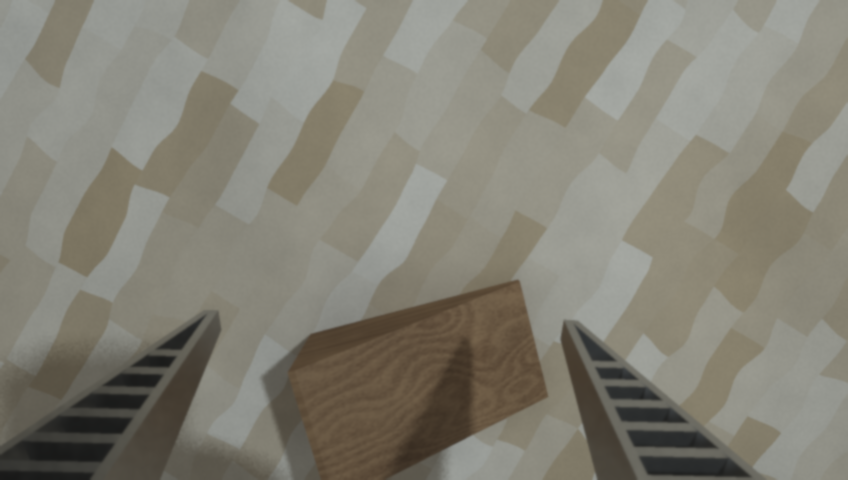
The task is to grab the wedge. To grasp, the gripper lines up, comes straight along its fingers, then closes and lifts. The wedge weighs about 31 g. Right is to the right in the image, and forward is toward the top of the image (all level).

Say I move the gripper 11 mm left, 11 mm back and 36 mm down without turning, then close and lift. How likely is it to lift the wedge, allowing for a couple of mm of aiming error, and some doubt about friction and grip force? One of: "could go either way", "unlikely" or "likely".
unlikely

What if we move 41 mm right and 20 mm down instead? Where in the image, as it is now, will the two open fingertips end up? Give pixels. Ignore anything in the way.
[408, 297] and [702, 306]

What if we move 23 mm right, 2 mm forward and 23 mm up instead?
[301, 344] and [716, 355]
